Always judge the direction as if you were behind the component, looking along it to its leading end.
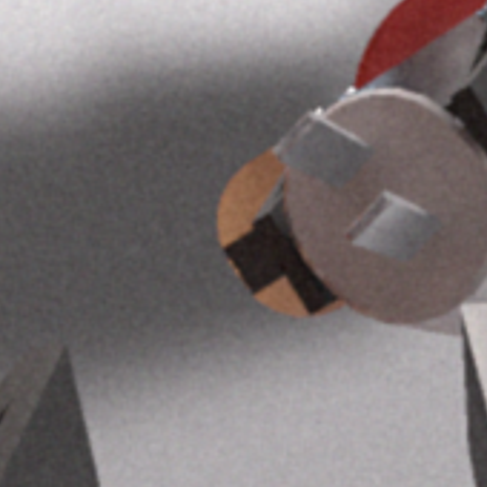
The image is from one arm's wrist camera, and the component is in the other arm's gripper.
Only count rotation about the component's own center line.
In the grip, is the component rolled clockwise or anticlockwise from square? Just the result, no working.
Clockwise
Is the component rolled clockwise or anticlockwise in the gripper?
Clockwise
